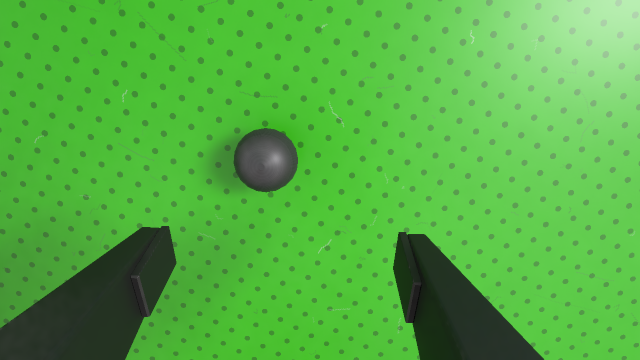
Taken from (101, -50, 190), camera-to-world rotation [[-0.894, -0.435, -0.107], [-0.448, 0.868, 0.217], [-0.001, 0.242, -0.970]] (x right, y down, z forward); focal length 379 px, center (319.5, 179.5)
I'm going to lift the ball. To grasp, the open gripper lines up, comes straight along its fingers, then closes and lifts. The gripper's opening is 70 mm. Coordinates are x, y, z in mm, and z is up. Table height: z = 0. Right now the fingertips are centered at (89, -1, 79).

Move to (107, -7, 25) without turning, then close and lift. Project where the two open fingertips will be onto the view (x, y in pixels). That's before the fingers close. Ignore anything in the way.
(186, 166) and (343, 170)

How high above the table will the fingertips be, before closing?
25 mm

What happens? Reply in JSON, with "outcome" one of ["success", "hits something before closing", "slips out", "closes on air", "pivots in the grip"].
{"outcome": "slips out"}
